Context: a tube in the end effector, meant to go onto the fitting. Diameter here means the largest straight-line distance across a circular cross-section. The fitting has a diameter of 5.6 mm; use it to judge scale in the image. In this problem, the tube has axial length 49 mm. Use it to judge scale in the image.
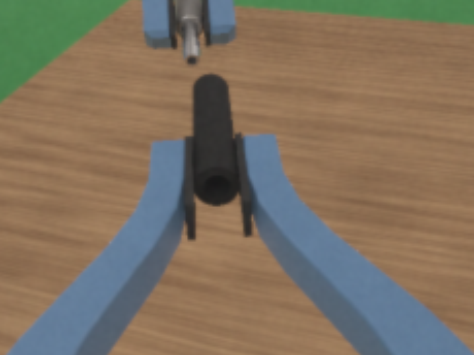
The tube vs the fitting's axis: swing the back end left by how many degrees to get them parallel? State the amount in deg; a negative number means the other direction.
-1.1
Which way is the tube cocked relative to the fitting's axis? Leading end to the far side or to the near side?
far side
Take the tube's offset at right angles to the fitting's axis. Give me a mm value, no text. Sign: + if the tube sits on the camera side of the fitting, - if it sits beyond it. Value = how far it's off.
-1.8
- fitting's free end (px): (192, 60)
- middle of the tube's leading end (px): (210, 89)
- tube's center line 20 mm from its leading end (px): (212, 123)
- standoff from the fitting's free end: 0.0126 m
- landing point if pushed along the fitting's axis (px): (208, 64)
